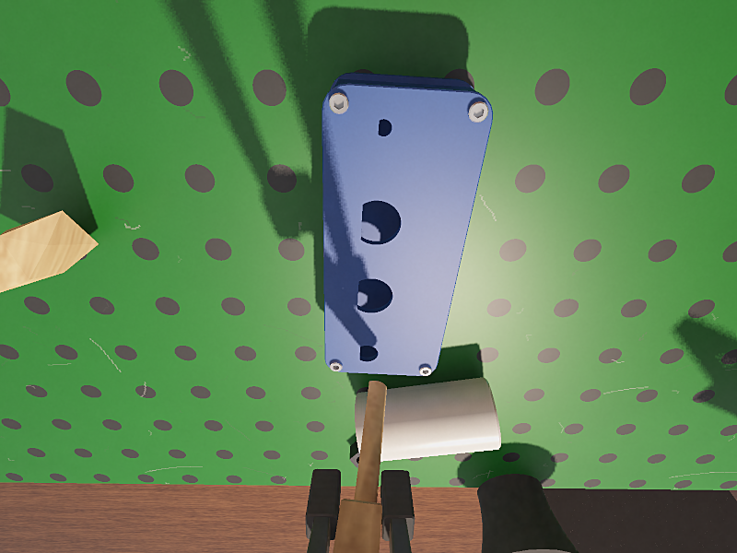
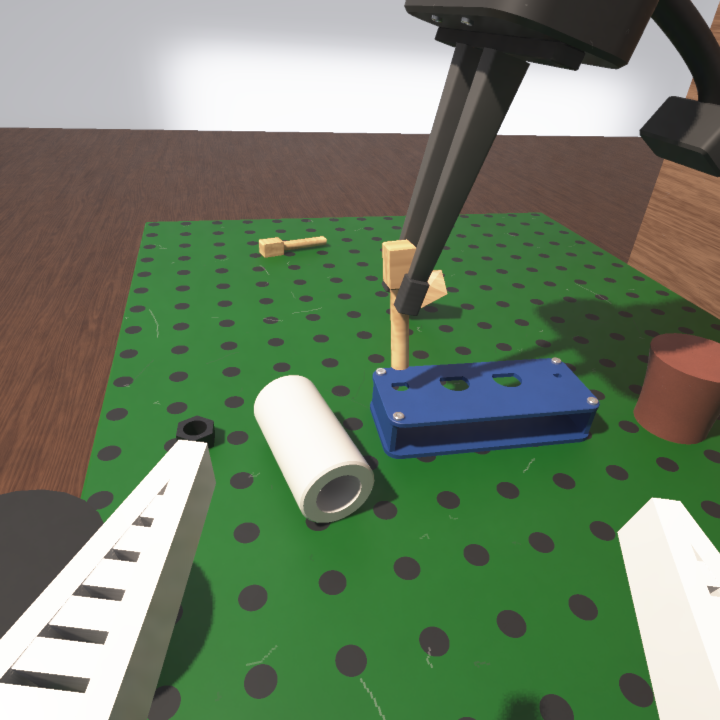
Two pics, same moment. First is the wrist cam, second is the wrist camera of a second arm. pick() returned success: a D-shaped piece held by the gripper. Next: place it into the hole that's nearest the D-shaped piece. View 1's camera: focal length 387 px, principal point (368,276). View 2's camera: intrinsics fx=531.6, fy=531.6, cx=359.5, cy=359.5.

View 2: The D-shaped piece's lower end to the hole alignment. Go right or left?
Right

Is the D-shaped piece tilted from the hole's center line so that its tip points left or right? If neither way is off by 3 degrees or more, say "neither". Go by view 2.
Right

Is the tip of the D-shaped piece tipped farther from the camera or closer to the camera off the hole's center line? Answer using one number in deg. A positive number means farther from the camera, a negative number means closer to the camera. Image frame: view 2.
-4

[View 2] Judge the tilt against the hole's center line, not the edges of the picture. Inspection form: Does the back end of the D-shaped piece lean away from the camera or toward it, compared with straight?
The back end leans 4° away from the camera.

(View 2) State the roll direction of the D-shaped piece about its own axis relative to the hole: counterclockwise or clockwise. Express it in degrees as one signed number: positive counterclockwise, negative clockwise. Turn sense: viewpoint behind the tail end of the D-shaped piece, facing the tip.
+2

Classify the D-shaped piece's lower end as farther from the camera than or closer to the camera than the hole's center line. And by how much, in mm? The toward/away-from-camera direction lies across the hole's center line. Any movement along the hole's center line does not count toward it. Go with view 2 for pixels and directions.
Closer, 5.0 mm

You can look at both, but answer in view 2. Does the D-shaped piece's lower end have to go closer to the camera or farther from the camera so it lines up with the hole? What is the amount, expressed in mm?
Farther, 5.0 mm
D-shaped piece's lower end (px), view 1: (375,387)
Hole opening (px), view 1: (366,353)
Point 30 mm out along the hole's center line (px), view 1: (365,407)
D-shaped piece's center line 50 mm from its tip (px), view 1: (361,512)
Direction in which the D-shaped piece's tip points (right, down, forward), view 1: [0.11, -0.63, 0.77]
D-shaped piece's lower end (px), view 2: (400,366)
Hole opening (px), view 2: (400,385)
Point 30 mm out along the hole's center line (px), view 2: (405,342)
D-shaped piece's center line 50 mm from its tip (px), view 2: (399,282)
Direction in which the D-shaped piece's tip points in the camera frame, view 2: [0.04, 0.88, 0.48]
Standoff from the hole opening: 16.9 mm
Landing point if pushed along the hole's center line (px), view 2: (397,390)
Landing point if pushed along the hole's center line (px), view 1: (375,358)

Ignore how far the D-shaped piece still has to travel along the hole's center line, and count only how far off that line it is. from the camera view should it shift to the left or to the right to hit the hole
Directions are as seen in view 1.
to the left

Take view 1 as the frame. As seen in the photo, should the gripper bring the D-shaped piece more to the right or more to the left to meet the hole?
It should bring it more to the left.

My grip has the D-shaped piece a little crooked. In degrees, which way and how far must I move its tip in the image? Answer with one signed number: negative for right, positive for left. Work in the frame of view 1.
6°

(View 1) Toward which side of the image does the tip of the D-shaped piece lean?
Right
